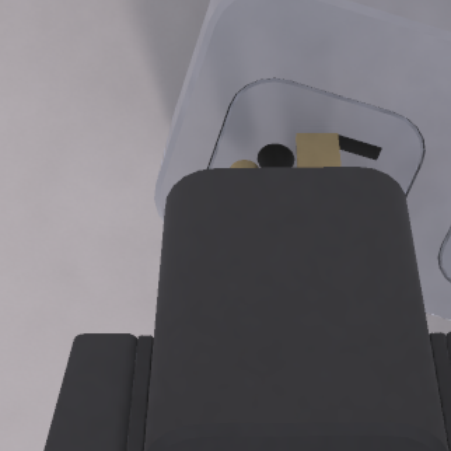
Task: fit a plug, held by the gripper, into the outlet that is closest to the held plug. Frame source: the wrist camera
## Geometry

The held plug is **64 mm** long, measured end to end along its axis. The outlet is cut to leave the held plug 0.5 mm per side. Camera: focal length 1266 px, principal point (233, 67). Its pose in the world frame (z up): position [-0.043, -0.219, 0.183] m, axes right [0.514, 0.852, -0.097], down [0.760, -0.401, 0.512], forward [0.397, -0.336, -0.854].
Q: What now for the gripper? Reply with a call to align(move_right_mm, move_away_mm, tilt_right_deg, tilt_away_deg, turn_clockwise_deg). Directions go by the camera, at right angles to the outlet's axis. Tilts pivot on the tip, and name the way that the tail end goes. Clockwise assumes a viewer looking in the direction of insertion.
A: align(4.5, 1.0, -5, -1, 18)

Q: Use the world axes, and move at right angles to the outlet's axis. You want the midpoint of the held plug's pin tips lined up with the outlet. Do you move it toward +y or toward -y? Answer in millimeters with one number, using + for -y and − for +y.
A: -3

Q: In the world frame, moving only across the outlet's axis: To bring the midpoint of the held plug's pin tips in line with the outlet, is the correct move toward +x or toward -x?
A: +x

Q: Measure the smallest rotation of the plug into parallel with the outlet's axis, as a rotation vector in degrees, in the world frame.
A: [3, -4, 0]

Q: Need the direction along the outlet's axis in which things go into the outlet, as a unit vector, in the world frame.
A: [0.00, 0.00, -1.00]

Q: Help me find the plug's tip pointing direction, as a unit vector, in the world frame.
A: [-0.07, -0.06, -1.00]

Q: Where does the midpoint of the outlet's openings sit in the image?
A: (311, 169)

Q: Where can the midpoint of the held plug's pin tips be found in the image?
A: (282, 169)

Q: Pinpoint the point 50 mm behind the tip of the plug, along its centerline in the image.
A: (292, 421)

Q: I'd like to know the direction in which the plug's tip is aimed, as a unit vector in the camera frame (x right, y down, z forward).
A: [0.01, -0.54, 0.84]

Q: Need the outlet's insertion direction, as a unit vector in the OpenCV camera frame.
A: [0.10, -0.51, 0.85]

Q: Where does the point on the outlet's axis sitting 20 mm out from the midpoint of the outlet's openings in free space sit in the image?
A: (305, 251)

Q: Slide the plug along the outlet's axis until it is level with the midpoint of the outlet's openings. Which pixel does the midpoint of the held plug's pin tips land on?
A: (283, 161)
